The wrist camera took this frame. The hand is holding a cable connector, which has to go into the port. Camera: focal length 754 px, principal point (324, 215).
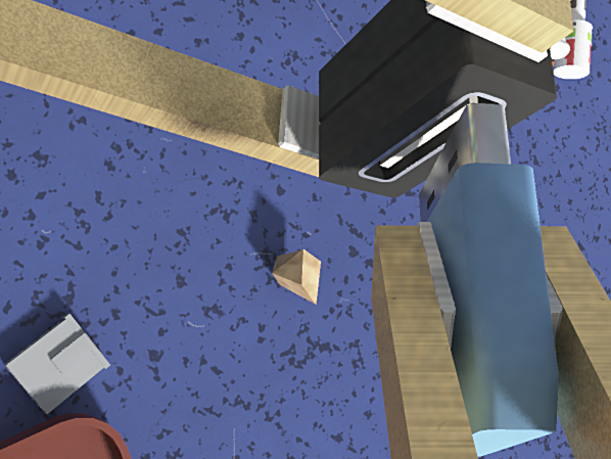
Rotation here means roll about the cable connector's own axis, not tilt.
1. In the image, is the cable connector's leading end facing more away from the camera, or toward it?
away

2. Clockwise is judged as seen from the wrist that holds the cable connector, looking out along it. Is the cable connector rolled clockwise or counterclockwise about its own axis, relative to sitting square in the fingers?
clockwise

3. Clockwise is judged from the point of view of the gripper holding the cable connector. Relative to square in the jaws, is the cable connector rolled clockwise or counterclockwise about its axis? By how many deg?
clockwise, 4°
